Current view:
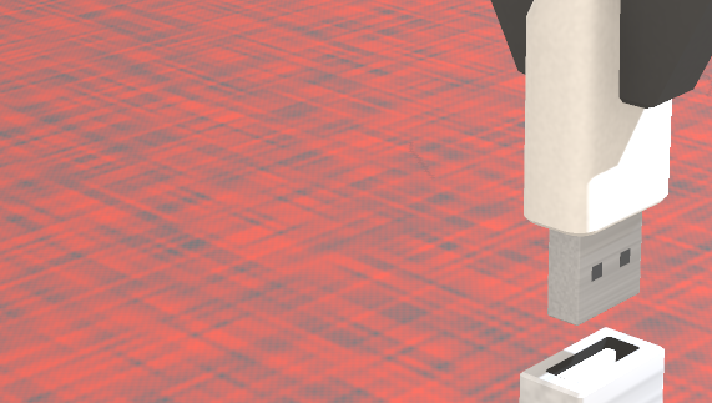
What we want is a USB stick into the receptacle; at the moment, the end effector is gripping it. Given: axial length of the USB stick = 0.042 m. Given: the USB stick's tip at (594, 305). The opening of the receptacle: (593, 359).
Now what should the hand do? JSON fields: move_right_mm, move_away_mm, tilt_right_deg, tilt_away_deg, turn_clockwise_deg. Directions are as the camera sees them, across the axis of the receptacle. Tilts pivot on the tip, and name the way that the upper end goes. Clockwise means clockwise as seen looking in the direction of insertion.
{"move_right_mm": 0.1, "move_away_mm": 0.2, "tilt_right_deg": 0, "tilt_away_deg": 0, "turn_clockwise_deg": 0}
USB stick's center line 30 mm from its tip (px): (600, 56)
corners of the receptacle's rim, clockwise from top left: (543, 371), (608, 335), (641, 347), (577, 383)
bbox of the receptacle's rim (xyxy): [543, 335, 641, 383]
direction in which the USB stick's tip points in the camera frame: [0.00, 0.94, 0.34]
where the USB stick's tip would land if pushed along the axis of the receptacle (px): (592, 359)
